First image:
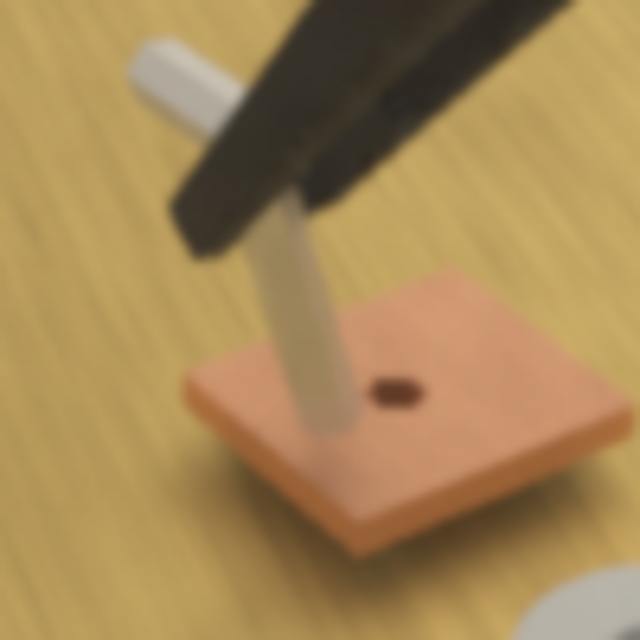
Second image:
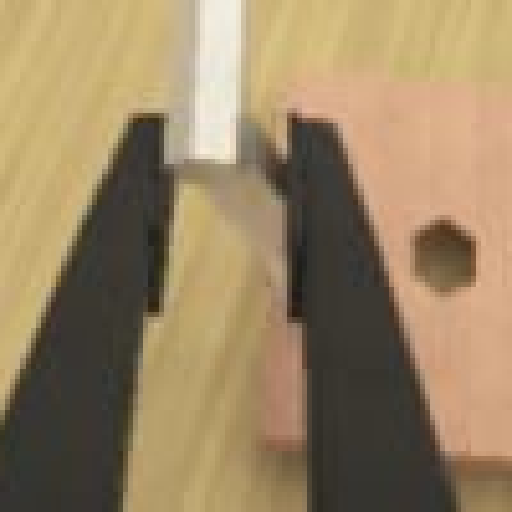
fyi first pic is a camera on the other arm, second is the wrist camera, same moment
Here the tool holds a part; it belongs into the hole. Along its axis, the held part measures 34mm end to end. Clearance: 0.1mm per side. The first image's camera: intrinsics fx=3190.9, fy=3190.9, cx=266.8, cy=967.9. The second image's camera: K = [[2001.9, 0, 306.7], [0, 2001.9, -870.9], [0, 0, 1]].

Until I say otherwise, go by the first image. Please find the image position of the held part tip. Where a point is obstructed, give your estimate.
(333, 420)

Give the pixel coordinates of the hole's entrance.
(396, 393)

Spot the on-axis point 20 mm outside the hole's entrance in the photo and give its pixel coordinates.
(402, 182)

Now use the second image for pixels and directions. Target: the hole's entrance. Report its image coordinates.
(444, 257)

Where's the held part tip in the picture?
(328, 282)

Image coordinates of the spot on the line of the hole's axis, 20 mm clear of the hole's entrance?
(470, 162)

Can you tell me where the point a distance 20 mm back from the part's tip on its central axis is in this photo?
(255, 188)

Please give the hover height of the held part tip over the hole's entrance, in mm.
2.6 mm

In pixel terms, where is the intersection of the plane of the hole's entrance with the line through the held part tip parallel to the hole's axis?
(326, 293)

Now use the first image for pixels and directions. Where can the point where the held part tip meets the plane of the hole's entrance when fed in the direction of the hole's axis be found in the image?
(333, 446)

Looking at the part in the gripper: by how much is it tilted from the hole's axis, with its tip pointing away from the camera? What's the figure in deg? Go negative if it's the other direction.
11

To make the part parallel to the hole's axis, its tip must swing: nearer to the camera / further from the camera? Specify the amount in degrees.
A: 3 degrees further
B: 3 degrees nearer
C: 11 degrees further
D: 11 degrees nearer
D

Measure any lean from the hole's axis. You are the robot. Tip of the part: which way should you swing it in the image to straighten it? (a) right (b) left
b

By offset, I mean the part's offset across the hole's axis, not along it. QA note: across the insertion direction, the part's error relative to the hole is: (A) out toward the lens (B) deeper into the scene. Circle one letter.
A

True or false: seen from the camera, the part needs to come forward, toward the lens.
False

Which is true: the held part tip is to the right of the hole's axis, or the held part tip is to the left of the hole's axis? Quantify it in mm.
Left, 5.1 mm

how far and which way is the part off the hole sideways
5.1 mm left

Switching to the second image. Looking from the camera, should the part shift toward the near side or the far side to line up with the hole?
Far side
